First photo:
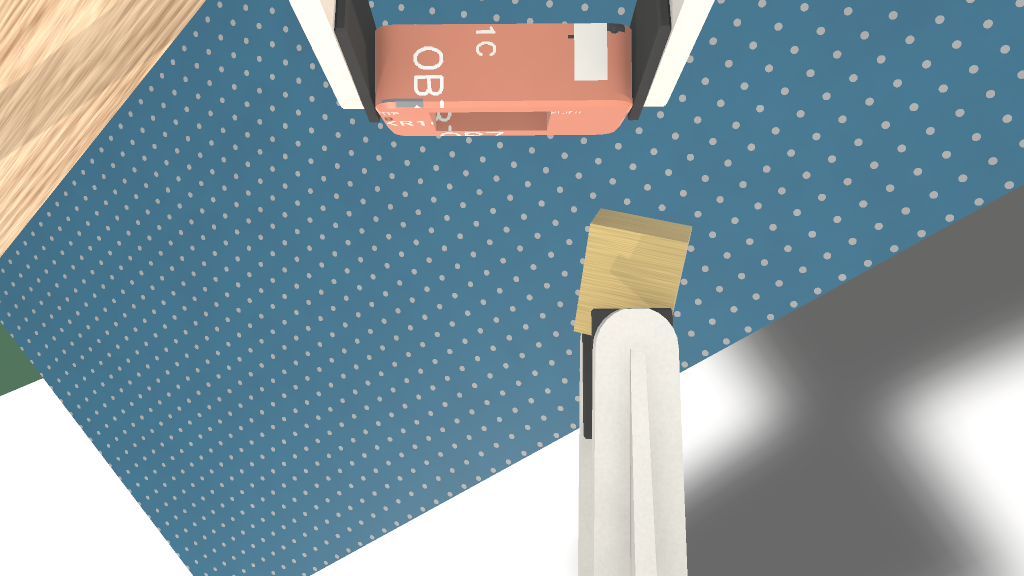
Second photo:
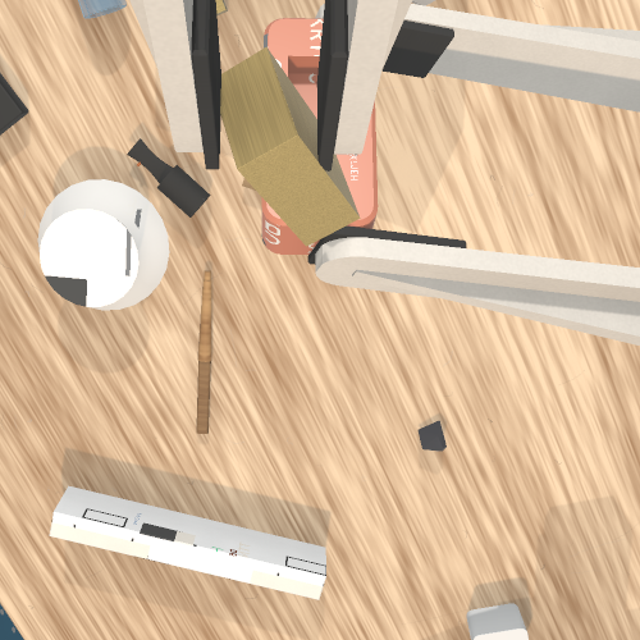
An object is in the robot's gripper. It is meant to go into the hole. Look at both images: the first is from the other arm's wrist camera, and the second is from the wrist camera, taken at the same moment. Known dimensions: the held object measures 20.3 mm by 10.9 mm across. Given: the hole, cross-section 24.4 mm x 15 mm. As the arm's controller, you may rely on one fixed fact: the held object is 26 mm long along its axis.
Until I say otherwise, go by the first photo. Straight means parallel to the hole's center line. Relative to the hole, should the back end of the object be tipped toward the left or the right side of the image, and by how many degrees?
Toward the right side, 8 degrees

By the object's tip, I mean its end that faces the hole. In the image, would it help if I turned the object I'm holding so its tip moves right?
No

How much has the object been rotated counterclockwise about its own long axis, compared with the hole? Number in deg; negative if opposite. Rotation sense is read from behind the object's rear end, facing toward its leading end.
18

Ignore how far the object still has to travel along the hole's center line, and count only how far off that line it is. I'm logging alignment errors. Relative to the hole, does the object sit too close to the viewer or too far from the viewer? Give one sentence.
It sits too far from the viewer.

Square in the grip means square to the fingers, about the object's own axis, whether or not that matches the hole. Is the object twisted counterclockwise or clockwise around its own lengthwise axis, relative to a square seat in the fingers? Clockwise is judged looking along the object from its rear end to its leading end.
counterclockwise

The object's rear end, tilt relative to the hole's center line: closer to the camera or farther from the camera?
farther

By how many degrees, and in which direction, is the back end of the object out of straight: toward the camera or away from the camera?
27°, away from the camera

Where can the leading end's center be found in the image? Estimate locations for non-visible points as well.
[642, 224]

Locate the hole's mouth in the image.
[490, 121]

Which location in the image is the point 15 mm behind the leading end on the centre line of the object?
[630, 287]

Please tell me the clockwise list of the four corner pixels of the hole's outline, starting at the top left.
[428, 112], [551, 111], [546, 130], [436, 131]

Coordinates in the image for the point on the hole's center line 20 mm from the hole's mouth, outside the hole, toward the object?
[491, 216]

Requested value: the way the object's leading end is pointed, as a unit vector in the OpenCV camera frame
[0.10, -0.89, -0.44]

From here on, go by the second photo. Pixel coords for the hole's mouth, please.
[322, 104]

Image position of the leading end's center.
[318, 190]

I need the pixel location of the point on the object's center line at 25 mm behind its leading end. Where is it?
[255, 110]

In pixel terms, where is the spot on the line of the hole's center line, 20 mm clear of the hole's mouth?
[328, 47]

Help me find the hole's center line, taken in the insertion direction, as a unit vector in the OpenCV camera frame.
[-0.01, 0.28, 0.96]

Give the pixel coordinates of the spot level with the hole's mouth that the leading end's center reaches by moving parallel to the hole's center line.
[311, 239]

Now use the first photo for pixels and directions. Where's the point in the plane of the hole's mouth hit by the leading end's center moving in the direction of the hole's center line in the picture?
[640, 123]

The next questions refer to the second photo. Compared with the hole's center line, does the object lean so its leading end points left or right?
right

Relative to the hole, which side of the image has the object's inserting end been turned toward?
Right
